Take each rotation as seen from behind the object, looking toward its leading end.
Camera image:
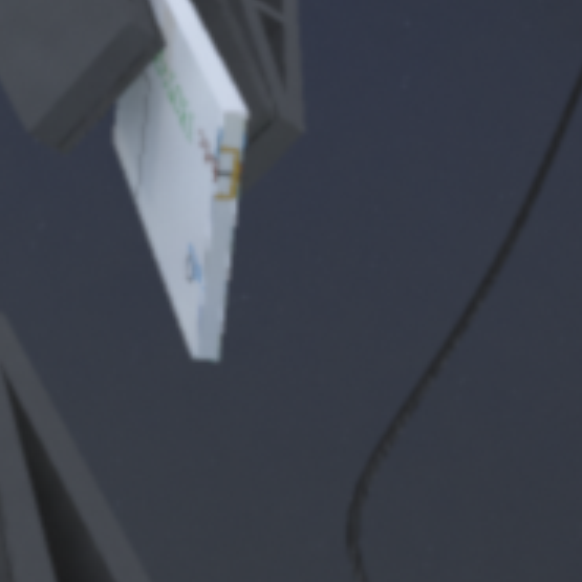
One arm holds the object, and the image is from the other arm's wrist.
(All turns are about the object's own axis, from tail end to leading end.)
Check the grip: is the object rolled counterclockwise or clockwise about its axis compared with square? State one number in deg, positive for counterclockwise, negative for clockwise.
-30.8
